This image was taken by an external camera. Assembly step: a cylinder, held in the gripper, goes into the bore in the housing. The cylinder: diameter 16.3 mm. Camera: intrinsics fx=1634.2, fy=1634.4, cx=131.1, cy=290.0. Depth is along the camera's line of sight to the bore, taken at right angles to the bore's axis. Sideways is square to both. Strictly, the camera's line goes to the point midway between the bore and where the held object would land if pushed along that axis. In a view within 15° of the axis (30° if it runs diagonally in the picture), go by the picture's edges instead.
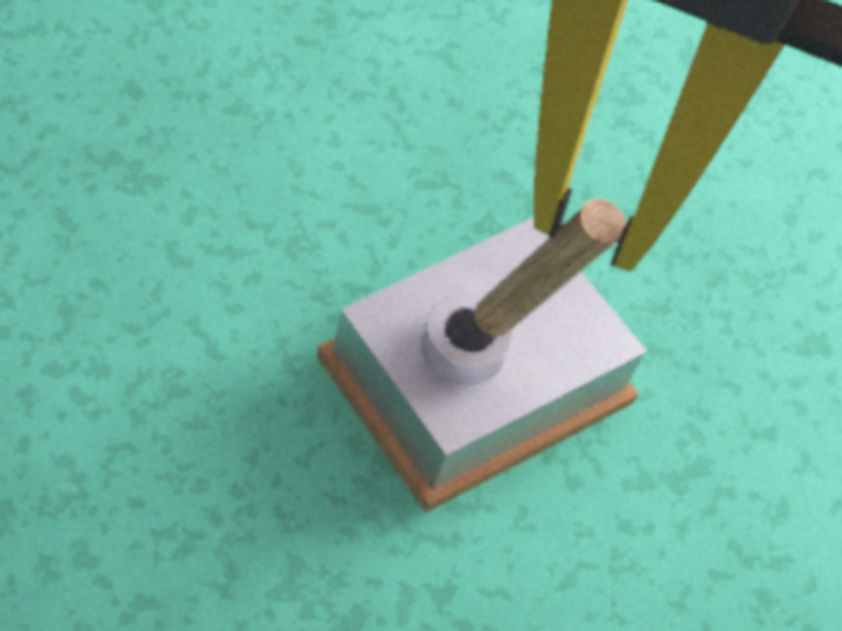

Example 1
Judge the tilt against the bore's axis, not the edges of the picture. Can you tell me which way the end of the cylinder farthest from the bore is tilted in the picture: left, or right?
Right

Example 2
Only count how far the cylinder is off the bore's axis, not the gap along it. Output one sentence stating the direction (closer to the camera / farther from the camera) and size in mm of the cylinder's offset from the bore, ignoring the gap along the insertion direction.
The cylinder is 5.6 mm farther from the camera.

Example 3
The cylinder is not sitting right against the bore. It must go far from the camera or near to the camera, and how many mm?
Near to the camera, by 5.6 mm.

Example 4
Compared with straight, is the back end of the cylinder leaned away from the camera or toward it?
Toward the camera

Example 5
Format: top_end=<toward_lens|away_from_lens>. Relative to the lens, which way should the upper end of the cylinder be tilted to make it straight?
top_end=away_from_lens

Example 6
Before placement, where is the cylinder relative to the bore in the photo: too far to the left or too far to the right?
It's too far to the right.

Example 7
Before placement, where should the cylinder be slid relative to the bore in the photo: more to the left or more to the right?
It should be slid more to the left.
